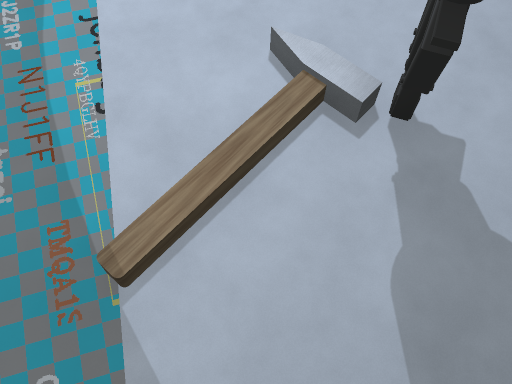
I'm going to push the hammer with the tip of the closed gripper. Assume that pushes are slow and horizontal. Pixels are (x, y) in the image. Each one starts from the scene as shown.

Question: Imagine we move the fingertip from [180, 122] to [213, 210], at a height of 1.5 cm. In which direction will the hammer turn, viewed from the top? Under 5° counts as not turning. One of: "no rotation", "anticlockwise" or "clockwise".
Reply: anticlockwise

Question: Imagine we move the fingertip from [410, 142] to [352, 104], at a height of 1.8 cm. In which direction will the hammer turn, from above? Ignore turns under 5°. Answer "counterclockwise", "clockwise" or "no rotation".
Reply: no rotation

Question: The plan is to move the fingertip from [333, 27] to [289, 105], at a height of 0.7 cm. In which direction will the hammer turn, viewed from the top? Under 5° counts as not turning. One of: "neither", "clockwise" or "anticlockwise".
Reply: anticlockwise
